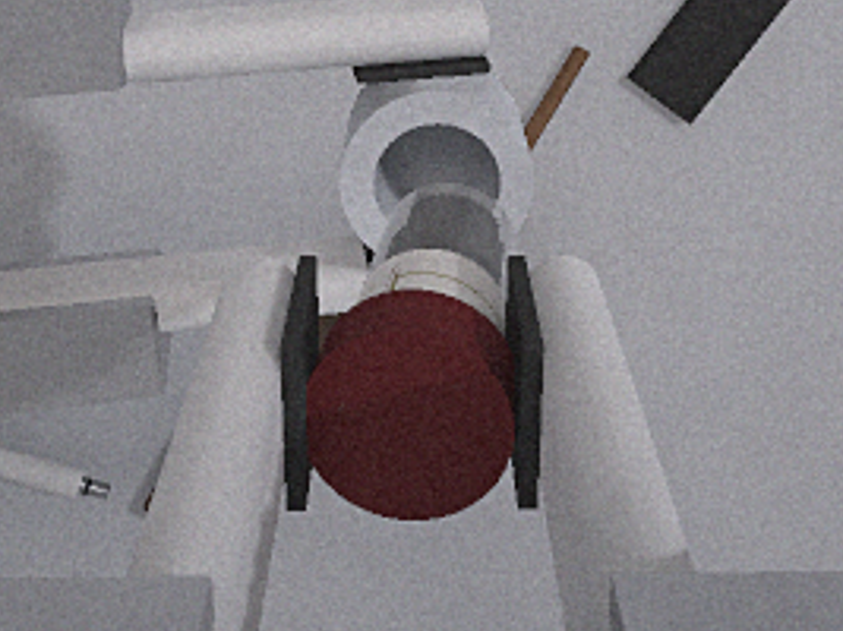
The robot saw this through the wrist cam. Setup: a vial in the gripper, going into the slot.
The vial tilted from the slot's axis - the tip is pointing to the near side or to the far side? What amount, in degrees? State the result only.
Far side, 1°

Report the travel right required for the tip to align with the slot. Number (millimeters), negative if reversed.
-2

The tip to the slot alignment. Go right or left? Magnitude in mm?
Left, 2 mm

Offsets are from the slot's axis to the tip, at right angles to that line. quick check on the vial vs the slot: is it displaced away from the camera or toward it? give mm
toward the camera, 1 mm

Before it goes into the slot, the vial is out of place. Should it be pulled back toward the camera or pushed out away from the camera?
Pushed out

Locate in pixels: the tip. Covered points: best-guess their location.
(449, 242)

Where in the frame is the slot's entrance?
(437, 184)

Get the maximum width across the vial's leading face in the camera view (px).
119 px

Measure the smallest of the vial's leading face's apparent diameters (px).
109 px

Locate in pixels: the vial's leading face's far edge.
(453, 297)

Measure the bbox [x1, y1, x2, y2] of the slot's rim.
[373, 124, 500, 242]

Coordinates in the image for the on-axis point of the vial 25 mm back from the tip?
(433, 310)

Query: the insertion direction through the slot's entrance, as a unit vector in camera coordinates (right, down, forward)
[-0.02, -0.32, 0.95]

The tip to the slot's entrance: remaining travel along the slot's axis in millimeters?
31 mm

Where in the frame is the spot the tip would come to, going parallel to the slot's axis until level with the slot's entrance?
(445, 176)

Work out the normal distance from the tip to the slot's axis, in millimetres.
2 mm
